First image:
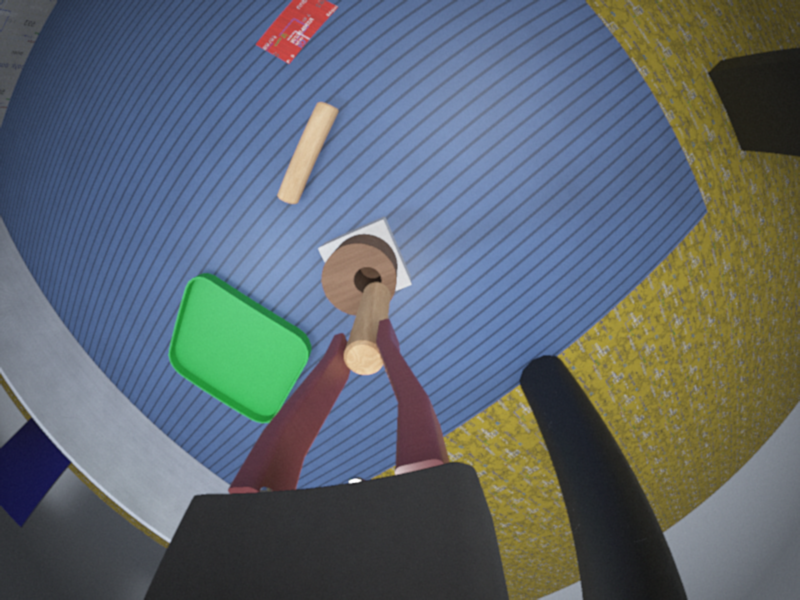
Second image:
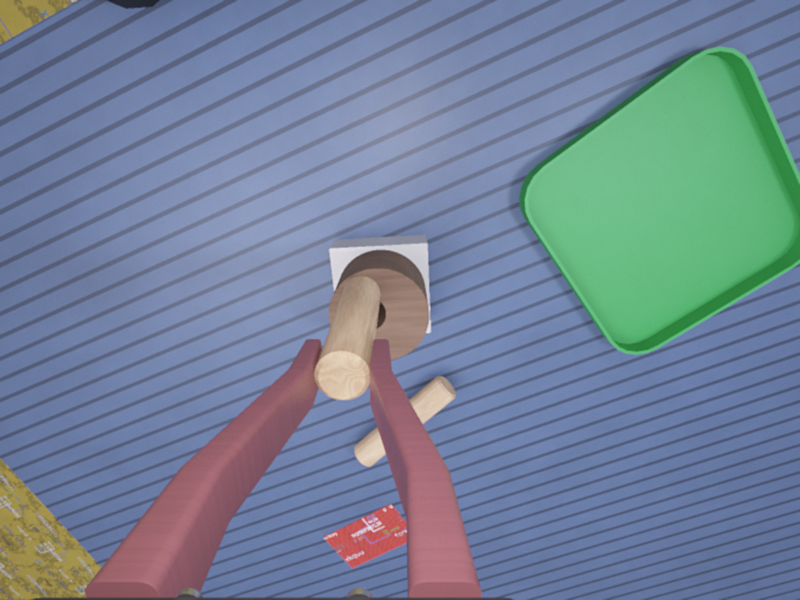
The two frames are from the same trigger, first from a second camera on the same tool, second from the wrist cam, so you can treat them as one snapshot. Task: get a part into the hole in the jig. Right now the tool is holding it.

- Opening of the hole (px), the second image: (367,314)
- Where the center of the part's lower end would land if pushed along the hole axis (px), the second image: (362,292)
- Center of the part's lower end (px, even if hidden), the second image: (362,292)
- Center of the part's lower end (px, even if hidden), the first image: (376,294)
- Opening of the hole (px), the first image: (367,280)
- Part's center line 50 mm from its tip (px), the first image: (372,318)
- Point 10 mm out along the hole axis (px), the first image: (366,284)

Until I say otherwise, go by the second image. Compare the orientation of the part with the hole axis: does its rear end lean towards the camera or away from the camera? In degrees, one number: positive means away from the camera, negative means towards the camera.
0
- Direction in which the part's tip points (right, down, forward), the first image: [0.00, -0.36, 0.93]
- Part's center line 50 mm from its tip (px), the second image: (354,323)
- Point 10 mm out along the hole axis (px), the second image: (366,319)

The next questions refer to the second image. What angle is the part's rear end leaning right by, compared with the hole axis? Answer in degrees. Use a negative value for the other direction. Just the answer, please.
0

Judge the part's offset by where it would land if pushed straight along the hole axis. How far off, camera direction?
14.2 mm too close to the camera.

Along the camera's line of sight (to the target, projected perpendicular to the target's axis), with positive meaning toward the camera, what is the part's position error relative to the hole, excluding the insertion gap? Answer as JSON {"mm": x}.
{"mm": 14.2}
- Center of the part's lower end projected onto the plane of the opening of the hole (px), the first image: (376,294)
